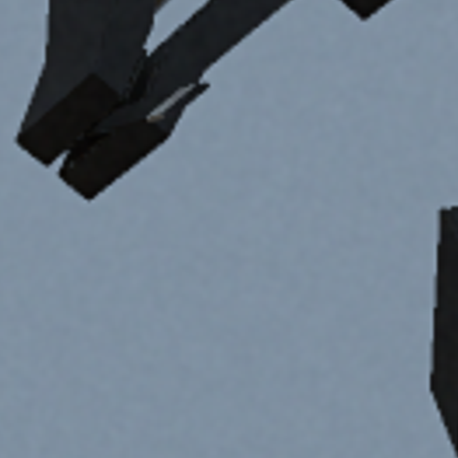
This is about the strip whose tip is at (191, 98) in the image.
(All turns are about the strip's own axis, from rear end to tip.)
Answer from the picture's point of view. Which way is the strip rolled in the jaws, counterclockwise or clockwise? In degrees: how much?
clockwise, 15 deg
